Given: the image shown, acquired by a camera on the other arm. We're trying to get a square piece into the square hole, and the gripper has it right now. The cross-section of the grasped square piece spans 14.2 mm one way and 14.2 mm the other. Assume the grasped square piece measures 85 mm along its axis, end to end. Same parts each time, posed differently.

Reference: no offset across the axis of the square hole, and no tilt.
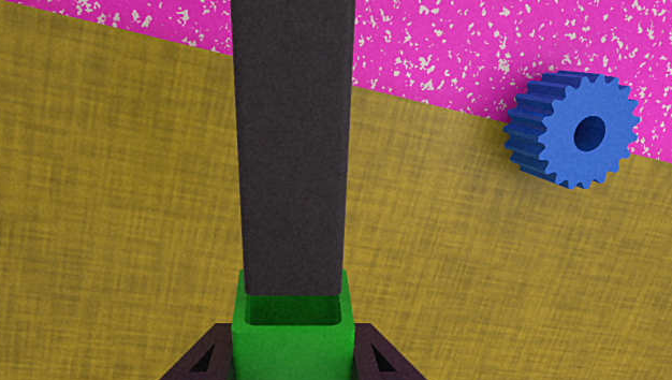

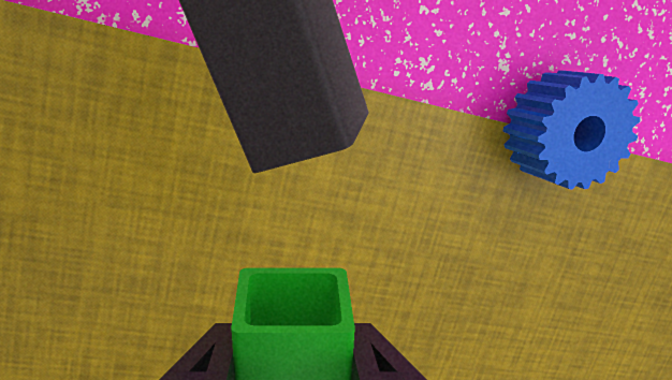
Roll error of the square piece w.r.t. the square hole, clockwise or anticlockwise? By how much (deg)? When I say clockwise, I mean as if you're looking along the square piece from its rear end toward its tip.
16.1° clockwise

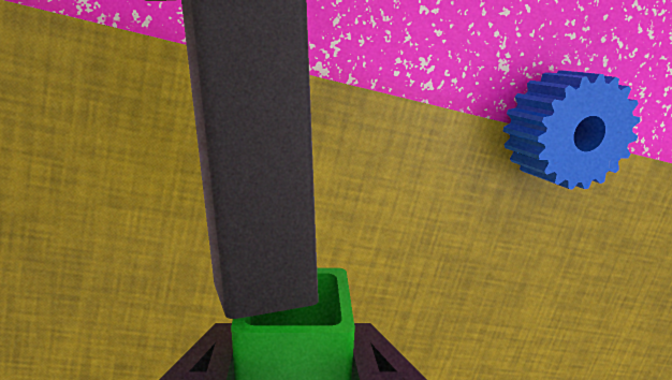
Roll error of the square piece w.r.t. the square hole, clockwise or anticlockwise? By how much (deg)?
15.4° anticlockwise
